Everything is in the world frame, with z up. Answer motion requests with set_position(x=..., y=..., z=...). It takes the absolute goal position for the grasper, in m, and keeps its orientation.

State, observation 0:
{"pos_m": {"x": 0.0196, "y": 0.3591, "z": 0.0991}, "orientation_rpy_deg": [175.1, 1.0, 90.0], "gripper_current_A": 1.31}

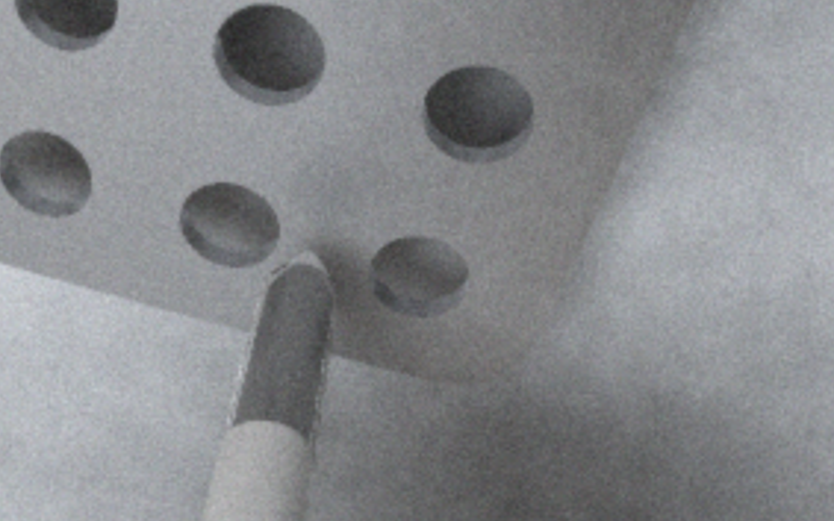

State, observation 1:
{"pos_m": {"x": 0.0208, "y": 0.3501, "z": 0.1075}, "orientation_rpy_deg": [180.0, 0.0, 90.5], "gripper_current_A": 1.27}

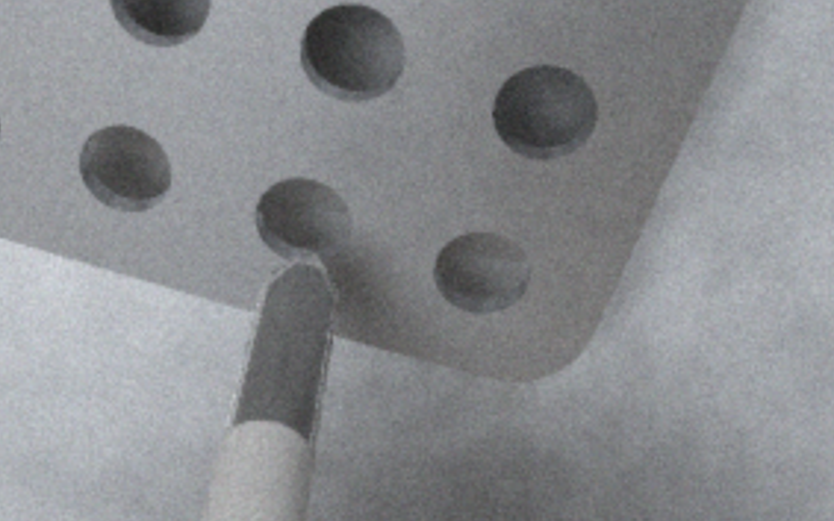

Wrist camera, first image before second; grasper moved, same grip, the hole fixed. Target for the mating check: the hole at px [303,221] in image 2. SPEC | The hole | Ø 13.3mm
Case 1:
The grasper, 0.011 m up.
set_position(x=0.0208, y=0.3501, z=0.1185)

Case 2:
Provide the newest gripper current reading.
1.27 A
